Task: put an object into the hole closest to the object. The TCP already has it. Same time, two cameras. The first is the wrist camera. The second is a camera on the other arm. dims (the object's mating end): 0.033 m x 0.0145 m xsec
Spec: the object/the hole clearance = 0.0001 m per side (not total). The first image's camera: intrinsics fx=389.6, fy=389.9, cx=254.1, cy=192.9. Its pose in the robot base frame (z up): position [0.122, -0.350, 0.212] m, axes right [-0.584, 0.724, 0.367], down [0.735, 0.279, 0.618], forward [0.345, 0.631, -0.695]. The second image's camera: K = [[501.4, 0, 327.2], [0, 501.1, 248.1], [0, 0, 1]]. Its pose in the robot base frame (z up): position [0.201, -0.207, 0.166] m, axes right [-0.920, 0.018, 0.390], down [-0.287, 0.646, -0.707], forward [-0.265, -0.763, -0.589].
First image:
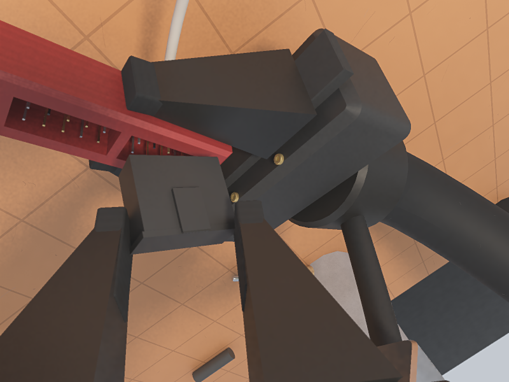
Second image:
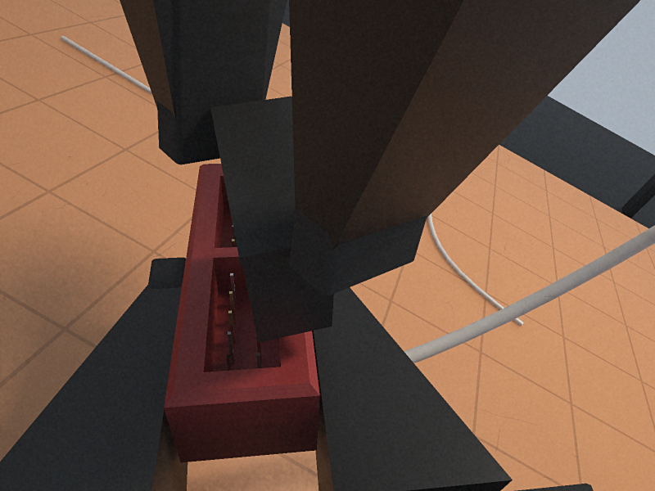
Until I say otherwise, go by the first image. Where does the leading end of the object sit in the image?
(169, 165)
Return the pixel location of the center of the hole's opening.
(165, 160)
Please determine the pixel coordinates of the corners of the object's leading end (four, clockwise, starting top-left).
(129, 153), (217, 156), (202, 175), (118, 175)
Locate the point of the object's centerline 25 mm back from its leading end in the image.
(184, 229)
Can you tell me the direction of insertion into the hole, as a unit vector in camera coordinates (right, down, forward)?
[-0.14, -0.84, 0.53]
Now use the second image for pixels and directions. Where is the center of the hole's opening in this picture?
(243, 306)
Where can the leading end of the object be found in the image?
(278, 266)
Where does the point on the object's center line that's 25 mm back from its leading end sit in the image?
(270, 184)
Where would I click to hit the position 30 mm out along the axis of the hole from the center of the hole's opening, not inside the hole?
(232, 191)
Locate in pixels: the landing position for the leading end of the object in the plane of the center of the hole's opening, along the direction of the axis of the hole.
(279, 296)
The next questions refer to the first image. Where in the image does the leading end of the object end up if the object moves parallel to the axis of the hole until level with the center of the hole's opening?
(168, 146)
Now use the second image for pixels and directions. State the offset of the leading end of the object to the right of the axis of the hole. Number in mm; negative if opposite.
8.0
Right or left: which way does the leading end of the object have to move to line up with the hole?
left
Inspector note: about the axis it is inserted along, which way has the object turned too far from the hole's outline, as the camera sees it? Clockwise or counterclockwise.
counterclockwise
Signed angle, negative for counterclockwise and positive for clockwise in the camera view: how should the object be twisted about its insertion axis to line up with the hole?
8°
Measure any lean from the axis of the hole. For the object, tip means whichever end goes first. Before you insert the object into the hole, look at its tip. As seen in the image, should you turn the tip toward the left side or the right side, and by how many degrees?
The left side, 3 degrees
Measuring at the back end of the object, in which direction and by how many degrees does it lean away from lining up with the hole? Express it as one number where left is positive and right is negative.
+3°
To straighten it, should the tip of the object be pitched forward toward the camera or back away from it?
The tip should be pitched forward toward the camera.
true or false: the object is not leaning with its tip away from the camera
false
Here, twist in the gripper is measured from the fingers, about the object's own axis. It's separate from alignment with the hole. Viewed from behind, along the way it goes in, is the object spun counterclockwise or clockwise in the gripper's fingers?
clockwise
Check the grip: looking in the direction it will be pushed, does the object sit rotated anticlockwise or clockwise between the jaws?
It sits rotated clockwise between the jaws.
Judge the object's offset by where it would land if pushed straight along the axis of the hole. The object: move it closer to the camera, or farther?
Closer
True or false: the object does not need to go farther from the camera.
True
